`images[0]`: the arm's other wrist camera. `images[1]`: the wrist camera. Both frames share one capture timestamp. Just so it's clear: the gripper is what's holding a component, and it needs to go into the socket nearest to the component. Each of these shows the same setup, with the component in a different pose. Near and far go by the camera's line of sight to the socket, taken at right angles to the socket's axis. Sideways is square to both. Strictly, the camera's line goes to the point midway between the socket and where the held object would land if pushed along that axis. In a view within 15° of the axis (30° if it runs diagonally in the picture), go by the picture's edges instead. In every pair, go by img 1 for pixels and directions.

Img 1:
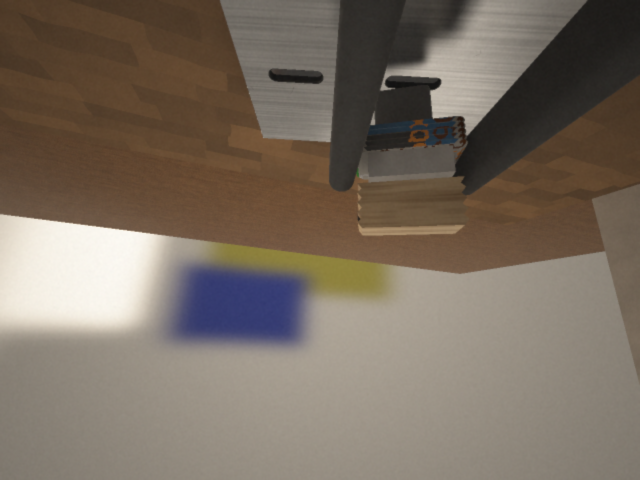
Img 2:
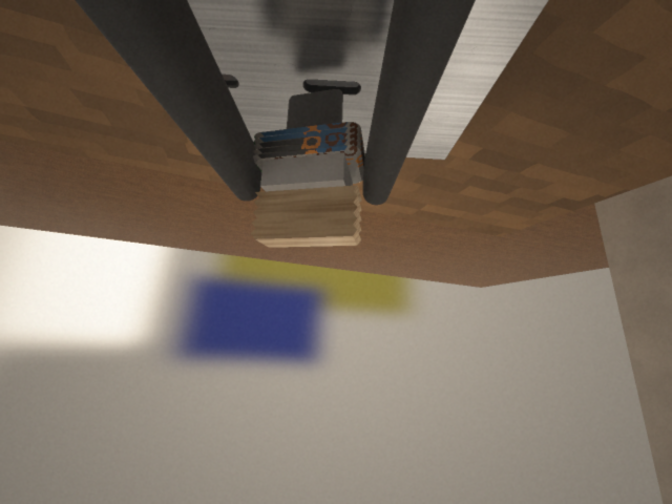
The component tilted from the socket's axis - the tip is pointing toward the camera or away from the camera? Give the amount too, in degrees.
toward, 3°
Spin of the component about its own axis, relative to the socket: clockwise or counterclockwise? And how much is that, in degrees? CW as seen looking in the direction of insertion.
counterclockwise, 12°
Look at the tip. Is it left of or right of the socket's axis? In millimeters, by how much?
left, 5 mm
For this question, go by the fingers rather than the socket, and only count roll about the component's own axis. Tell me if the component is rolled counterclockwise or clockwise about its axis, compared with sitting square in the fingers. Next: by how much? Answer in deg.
counterclockwise, 12°
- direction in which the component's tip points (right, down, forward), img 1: [0.03, -0.97, 0.24]

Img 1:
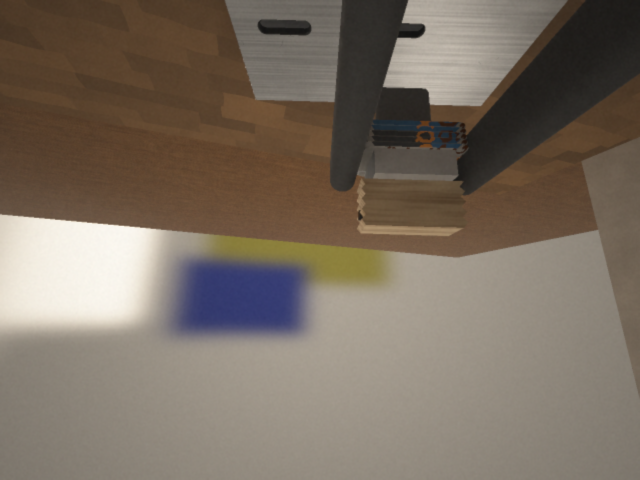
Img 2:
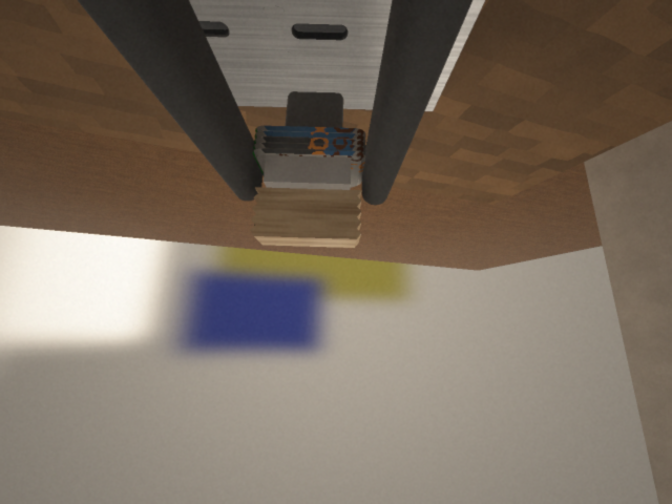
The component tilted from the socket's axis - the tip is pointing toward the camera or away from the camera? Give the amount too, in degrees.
0°
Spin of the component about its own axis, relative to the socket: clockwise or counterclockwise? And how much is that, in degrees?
0°
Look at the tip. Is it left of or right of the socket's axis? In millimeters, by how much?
0 mm
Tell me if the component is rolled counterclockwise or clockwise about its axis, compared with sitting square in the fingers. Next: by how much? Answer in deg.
0°
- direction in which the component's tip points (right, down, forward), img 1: [0.03, -0.97, 0.24]
